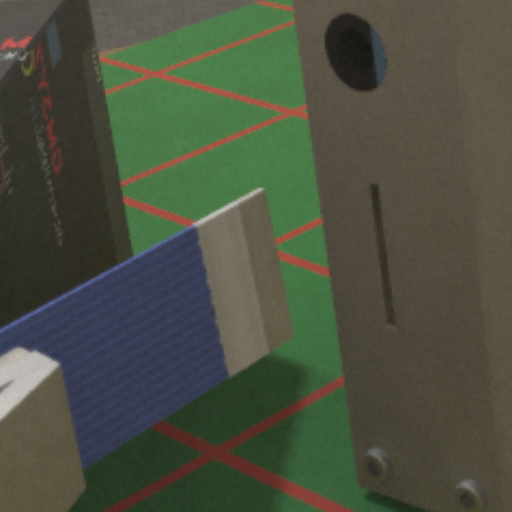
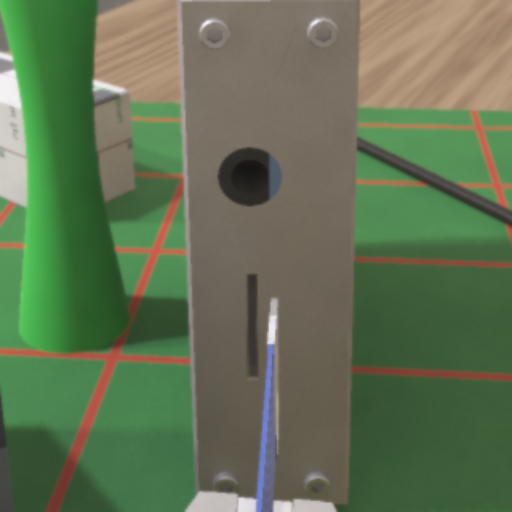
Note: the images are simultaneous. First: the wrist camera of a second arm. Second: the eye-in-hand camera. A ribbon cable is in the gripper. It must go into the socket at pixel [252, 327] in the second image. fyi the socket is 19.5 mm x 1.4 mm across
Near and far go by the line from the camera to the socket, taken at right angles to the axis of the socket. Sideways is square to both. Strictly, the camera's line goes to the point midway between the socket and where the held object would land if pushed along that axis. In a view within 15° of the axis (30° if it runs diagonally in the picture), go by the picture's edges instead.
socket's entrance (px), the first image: [381, 256]
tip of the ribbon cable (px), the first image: [277, 263]
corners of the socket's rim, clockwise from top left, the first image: [368, 184], [376, 186], [394, 327], [385, 325]
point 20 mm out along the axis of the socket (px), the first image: [268, 324]
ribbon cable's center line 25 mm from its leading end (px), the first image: [101, 366]
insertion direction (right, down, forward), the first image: [0.57, -0.31, 0.76]
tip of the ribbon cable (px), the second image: [275, 355]
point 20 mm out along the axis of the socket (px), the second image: [251, 405]
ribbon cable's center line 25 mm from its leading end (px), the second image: [266, 490]
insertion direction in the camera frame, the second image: [0.01, -0.32, 0.95]
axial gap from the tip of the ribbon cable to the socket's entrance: 20.4 mm
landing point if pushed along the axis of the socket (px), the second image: [273, 280]
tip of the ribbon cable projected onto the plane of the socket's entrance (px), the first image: [394, 197]
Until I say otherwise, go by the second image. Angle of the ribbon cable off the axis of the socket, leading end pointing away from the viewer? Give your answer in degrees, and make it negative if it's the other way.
-3
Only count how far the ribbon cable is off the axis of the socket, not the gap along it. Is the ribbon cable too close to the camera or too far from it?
Too close
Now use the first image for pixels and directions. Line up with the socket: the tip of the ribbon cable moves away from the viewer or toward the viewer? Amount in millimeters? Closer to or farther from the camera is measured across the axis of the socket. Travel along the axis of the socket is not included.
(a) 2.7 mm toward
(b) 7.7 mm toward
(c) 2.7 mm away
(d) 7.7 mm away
d
